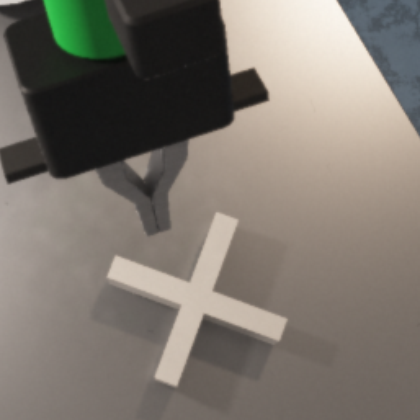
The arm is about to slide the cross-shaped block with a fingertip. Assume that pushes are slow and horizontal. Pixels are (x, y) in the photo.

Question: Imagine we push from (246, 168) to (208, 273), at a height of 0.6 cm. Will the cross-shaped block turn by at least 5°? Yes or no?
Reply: No
